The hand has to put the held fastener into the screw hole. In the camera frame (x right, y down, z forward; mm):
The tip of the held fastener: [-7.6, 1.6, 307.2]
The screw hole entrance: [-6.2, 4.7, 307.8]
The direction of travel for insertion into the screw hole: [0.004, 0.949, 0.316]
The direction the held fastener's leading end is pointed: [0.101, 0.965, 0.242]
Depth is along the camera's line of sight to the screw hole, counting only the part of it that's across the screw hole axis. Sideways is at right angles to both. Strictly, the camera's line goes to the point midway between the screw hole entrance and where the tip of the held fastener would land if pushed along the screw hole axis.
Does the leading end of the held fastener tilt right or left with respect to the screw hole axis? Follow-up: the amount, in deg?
5° right
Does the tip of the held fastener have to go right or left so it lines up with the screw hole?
Right
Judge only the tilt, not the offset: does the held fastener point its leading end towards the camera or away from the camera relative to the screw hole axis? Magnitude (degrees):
5° towards
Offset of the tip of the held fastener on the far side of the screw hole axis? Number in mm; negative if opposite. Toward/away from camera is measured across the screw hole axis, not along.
0
